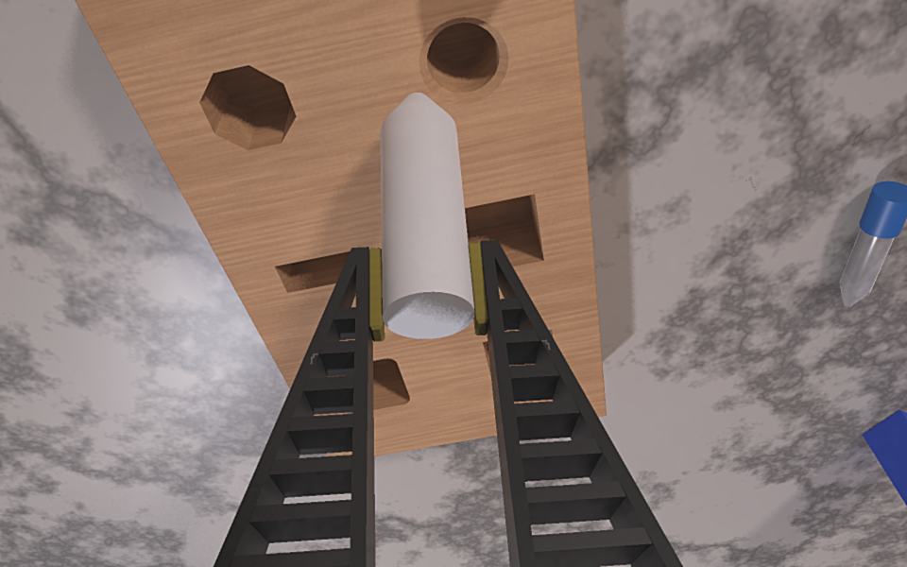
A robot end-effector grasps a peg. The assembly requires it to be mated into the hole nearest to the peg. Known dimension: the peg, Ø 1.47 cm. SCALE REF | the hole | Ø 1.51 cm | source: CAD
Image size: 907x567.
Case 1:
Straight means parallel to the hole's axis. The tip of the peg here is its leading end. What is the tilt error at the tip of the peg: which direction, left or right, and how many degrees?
Right, 1.6°
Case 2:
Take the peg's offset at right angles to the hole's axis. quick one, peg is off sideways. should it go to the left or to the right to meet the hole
to the right
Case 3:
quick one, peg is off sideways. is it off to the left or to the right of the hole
to the left
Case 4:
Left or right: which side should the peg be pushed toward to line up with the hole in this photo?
right
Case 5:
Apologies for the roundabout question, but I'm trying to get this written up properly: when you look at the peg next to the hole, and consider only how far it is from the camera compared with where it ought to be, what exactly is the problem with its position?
It's too far from the camera
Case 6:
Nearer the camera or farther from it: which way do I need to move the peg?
Nearer the camera.
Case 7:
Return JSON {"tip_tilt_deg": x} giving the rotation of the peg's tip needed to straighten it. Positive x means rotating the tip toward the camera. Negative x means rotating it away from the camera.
{"tip_tilt_deg": -15.5}
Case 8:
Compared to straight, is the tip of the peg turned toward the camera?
Yes
